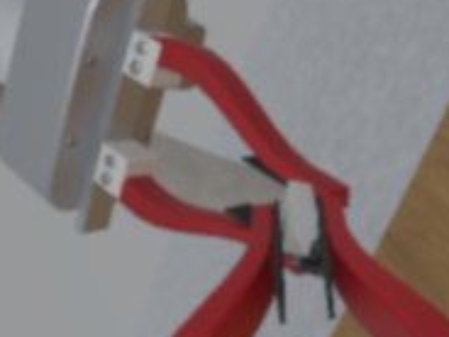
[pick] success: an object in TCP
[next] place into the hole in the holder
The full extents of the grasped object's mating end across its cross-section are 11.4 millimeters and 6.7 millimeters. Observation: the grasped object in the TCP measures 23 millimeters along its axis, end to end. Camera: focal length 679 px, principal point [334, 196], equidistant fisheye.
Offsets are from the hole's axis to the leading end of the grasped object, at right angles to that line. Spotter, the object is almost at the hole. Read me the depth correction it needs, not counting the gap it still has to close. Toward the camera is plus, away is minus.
-18.8 mm
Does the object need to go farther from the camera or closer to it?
Farther from the camera, by 18.8 mm.
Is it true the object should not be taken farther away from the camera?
No
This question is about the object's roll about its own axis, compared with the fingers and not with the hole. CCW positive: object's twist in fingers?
-19°
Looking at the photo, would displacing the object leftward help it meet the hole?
No
